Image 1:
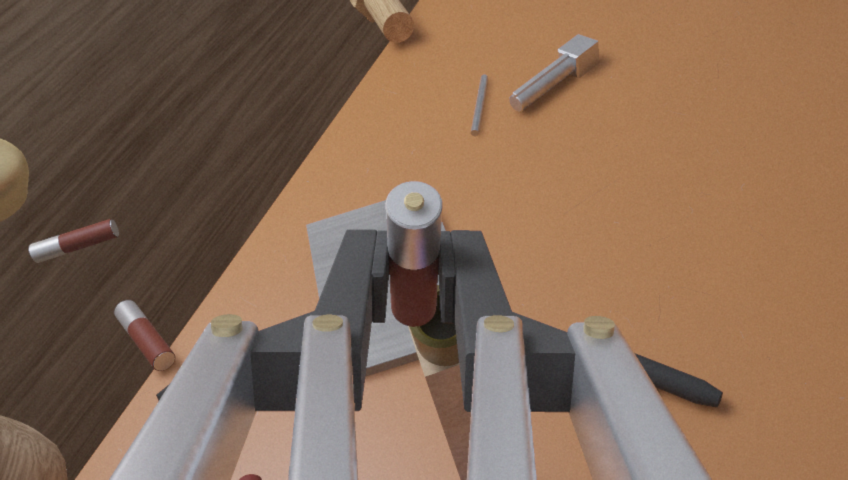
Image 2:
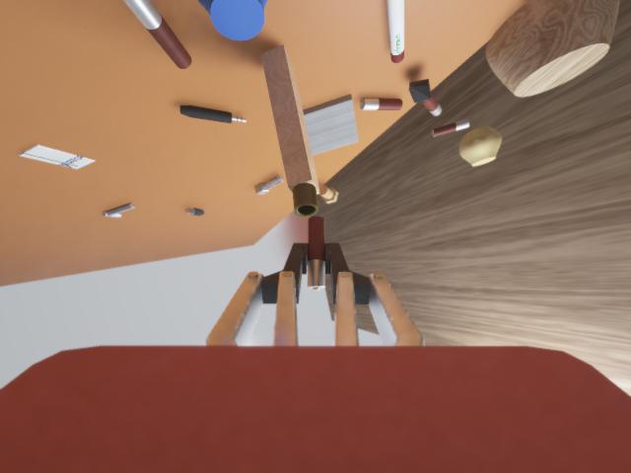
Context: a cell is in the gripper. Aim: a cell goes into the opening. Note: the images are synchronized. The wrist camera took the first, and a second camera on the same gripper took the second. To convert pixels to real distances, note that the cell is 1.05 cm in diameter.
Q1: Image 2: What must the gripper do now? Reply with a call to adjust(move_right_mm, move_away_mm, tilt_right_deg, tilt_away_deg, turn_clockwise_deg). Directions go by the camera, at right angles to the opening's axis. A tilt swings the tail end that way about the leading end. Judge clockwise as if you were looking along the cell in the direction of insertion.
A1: adjust(-5.9, -0.3, 6, -5, 0)
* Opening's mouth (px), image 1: [440, 315]
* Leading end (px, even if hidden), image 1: [413, 306]
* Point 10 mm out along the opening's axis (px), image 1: [437, 301]
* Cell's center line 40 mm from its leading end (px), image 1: [414, 215]
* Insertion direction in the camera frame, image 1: [0.09, 0.42, 0.90]
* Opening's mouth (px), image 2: [306, 210]
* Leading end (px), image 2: [316, 219]
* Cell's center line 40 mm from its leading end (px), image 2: [316, 280]
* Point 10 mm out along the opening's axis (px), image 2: [307, 224]
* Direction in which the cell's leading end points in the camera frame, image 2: [0.00, -0.95, 0.30]
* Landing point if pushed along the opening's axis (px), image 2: [315, 209]
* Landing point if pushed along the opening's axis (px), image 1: [416, 316]
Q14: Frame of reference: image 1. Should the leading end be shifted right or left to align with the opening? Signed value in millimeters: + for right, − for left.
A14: 5.7
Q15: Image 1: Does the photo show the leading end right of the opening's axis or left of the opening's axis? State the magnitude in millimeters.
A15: Left, 5.7 mm
